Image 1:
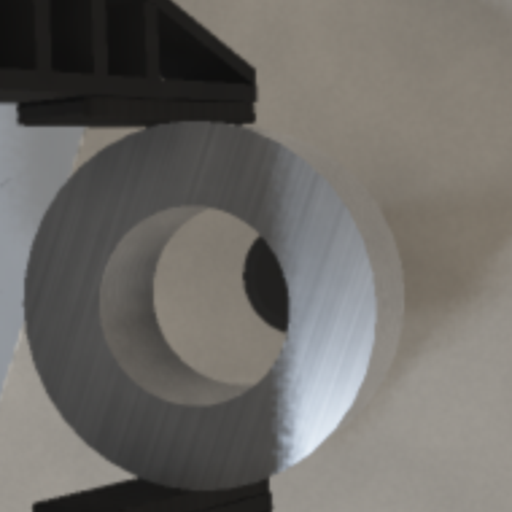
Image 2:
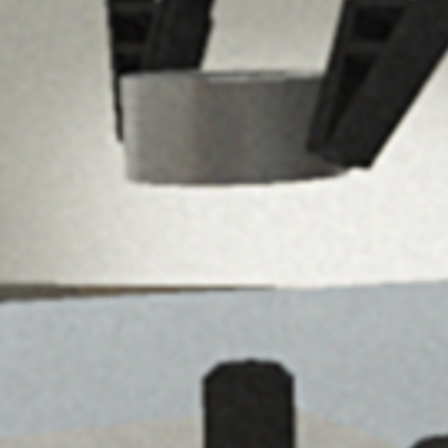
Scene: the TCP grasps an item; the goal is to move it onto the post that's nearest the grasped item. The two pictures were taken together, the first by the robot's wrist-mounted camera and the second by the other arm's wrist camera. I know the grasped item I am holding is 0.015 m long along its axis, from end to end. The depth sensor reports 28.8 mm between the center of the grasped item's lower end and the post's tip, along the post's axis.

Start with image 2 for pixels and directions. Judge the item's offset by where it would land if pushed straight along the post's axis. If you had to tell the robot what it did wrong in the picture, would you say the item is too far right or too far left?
I'd say it's too far left.
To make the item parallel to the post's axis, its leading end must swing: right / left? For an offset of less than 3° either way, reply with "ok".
ok
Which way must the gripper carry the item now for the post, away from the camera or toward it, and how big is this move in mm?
Away from the camera, 1 mm.
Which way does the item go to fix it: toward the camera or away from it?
Away from the camera, 1 mm.
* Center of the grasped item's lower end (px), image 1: [238, 294]
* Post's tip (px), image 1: [295, 277]
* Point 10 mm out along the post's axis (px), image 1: [274, 282]
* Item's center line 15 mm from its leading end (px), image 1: [193, 305]
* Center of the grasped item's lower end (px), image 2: [238, 176]
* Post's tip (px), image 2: [247, 364]
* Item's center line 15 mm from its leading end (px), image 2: [235, 76]
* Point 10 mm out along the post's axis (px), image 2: [246, 299]
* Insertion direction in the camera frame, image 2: [0.03, 0.99, 0.12]
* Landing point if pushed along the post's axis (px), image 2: [242, 365]
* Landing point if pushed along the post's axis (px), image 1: [303, 278]
